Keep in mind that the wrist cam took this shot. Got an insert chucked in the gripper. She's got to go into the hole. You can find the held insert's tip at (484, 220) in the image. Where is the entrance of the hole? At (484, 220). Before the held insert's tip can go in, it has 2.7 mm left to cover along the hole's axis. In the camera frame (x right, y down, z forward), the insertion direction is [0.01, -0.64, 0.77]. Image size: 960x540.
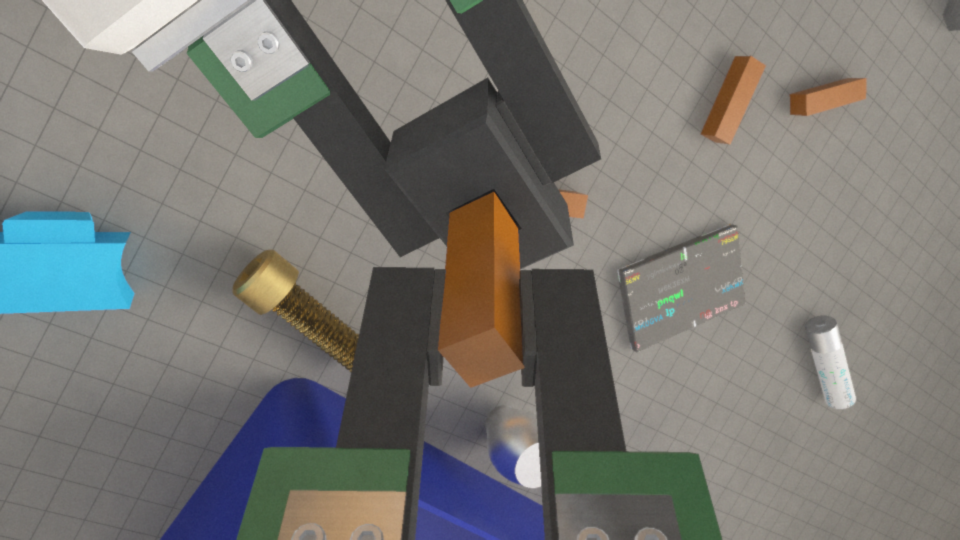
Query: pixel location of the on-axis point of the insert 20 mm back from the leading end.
(483, 275)

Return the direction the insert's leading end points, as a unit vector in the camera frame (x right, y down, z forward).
[0.01, -0.63, 0.77]

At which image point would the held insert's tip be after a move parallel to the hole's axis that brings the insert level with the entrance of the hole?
(484, 214)

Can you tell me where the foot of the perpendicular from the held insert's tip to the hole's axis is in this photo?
(483, 227)

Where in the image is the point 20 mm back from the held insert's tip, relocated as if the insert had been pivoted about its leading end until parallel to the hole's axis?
(483, 276)

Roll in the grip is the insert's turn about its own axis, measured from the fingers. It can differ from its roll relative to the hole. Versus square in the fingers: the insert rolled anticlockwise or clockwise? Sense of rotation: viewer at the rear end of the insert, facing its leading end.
Anticlockwise

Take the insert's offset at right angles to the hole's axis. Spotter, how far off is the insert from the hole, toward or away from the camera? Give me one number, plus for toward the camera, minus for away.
+2.0 mm

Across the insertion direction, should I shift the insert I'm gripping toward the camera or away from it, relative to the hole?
I should shift it away from the camera.

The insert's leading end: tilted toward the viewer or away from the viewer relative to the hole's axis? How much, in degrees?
Away, 1°
